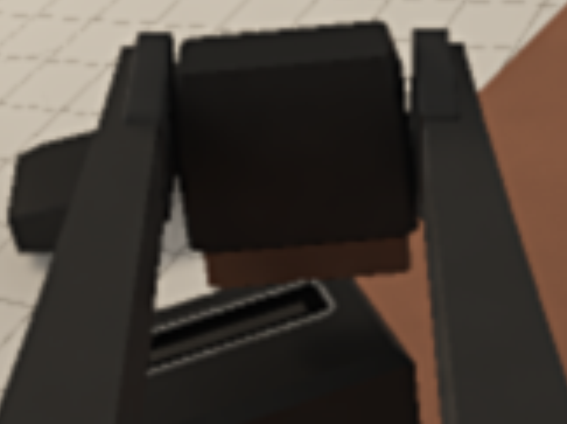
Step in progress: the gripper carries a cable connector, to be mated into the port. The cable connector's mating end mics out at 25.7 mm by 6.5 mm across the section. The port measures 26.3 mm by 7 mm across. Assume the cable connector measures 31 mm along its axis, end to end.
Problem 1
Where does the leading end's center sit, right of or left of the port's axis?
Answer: right
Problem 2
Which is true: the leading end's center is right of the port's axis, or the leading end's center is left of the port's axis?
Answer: right
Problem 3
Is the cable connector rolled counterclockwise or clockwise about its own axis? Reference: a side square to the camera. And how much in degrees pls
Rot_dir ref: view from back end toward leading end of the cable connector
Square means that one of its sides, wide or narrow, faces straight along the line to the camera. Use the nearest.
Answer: 5° clockwise
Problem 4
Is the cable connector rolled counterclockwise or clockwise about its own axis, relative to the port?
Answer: clockwise
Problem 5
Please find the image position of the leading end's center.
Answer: (309, 267)
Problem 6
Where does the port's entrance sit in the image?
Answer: (227, 326)
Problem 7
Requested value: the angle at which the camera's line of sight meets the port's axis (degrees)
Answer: 54
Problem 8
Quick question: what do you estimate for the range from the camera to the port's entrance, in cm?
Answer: 19.3 cm
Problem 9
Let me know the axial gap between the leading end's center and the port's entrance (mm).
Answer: 6
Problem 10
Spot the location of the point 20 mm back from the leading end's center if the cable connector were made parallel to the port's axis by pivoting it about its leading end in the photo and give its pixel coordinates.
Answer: (293, 126)
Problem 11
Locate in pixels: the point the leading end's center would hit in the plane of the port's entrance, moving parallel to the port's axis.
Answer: (314, 308)
